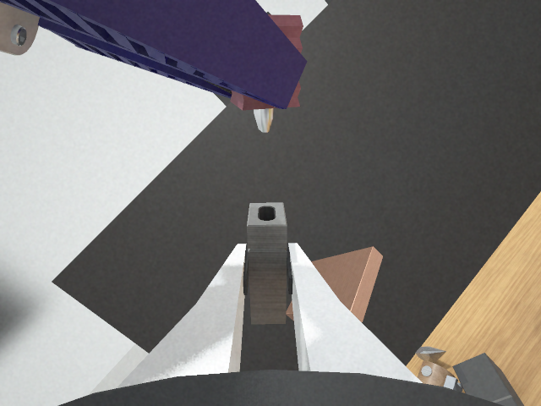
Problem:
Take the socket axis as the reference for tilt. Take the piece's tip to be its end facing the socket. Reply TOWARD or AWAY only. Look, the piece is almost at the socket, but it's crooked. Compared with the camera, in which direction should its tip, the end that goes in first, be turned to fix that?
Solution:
TOWARD
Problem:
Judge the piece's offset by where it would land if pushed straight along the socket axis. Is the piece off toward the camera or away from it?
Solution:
toward
